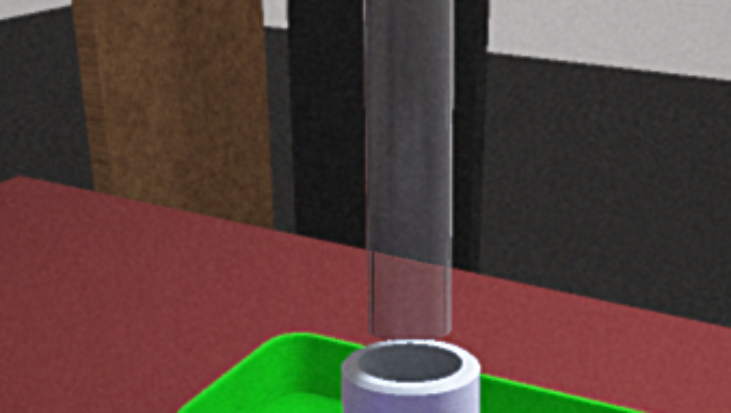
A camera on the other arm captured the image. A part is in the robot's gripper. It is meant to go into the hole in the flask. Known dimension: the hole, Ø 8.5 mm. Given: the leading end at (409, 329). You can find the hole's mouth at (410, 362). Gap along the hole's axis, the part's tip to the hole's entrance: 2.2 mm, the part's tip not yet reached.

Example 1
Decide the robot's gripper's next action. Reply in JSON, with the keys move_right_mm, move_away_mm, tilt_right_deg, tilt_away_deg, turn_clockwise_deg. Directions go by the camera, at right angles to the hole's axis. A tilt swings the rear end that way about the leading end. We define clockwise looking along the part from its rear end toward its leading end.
{"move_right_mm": 0.1, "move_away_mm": -1.5, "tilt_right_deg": 0, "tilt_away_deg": -3, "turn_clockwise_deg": 0}
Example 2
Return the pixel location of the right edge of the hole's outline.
(463, 362)
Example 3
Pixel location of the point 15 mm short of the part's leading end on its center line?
(408, 143)
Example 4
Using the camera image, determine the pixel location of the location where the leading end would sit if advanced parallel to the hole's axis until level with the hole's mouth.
(409, 355)
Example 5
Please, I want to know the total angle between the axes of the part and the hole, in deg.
3
